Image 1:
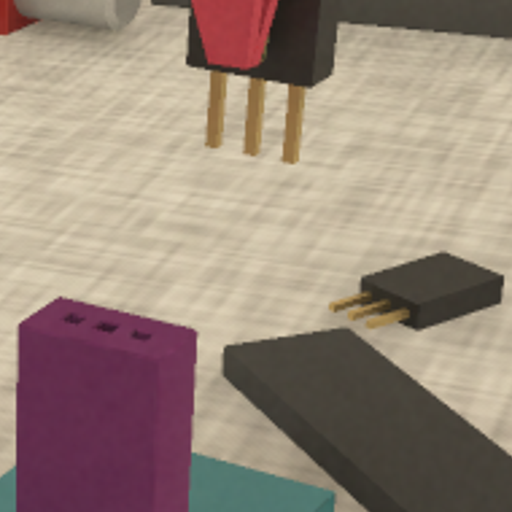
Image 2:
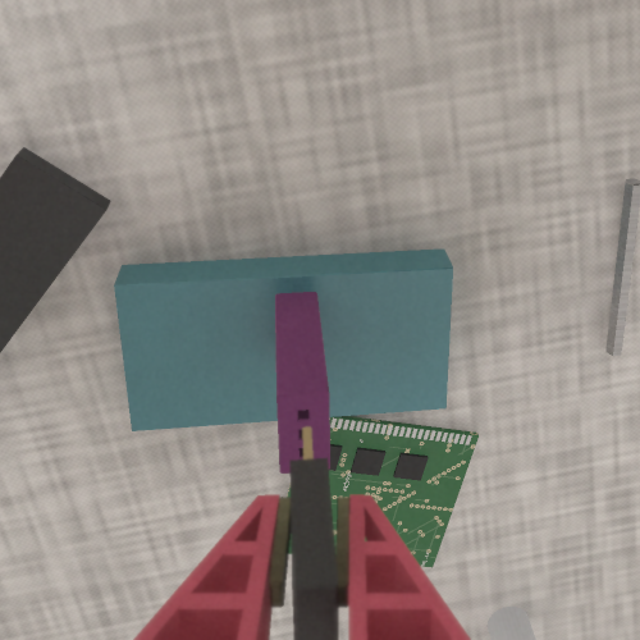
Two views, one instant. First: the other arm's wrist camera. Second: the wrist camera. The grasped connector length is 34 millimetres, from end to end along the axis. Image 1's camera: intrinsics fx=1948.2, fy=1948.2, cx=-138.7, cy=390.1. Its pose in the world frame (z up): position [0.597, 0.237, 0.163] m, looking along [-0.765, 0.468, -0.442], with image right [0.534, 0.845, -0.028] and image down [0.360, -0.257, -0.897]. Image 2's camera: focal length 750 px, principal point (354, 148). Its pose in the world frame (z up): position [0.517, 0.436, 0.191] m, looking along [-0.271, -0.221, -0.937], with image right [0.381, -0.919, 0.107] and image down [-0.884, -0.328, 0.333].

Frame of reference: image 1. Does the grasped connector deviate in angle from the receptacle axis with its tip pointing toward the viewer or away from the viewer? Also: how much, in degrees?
0 deg
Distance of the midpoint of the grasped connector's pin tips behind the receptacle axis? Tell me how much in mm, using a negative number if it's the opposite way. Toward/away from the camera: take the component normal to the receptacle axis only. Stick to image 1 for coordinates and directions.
-8
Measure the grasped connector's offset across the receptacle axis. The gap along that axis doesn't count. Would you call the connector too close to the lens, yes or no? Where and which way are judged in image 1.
Yes
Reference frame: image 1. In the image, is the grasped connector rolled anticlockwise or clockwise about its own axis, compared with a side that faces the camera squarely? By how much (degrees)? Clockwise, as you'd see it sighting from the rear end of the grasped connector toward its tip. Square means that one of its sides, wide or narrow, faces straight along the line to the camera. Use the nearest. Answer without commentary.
Clockwise, 23 deg
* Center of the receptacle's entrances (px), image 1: (106, 326)
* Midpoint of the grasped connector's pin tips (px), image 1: (251, 153)
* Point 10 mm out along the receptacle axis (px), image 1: (109, 256)
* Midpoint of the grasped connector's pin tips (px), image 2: (307, 454)
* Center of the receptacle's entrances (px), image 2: (304, 434)
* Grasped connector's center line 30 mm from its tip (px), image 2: (314, 603)
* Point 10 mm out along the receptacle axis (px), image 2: (306, 467)
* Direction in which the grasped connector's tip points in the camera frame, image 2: [-0.09, -0.32, 0.94]
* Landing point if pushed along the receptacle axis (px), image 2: (301, 361)
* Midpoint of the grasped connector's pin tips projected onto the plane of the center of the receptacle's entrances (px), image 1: (238, 357)
